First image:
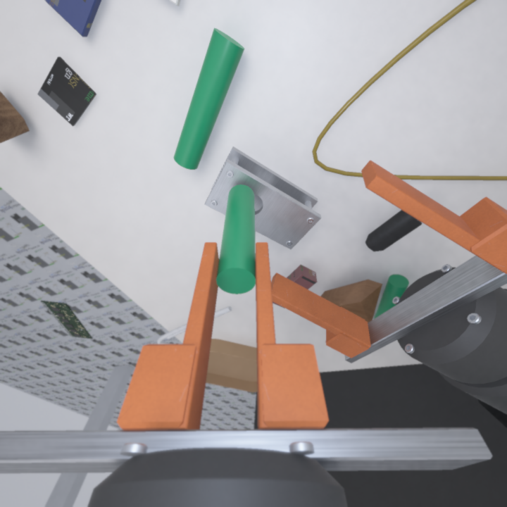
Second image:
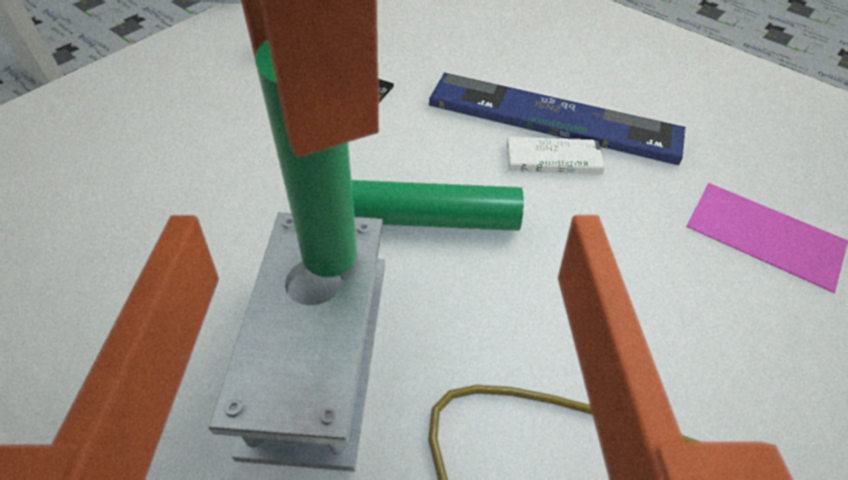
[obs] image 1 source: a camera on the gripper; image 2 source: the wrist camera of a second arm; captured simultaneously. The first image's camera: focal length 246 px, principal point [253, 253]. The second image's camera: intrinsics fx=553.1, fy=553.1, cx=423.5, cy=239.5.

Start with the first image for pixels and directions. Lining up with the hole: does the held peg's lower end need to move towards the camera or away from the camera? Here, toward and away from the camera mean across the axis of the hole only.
away
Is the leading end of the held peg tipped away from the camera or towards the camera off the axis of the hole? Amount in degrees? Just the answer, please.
away, 1°
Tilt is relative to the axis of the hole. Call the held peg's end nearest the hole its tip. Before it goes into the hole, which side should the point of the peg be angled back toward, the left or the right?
It should be angled back toward the right.
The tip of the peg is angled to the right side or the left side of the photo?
It is angled to the left side.
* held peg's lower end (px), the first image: [241, 196]
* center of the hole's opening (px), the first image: [250, 204]
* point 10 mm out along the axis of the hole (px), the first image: [249, 212]
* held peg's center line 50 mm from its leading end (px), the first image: [238, 244]
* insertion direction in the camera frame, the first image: [0.09, -0.67, 0.74]
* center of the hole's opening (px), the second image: [313, 281]
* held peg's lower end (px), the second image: [329, 253]
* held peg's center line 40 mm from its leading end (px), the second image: [316, 170]
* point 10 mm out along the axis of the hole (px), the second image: [309, 262]
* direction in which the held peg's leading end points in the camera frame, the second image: [-0.06, 0.56, 0.83]
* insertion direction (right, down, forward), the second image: [-0.02, 0.62, 0.78]
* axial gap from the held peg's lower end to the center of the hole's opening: 3 mm
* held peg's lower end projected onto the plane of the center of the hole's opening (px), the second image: [330, 259]
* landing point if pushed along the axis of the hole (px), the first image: [242, 194]
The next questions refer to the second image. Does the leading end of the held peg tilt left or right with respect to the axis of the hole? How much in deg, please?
left, 1°
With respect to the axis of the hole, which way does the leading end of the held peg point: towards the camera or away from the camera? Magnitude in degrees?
away, 5°
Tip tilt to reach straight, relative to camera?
5° toward the camera.
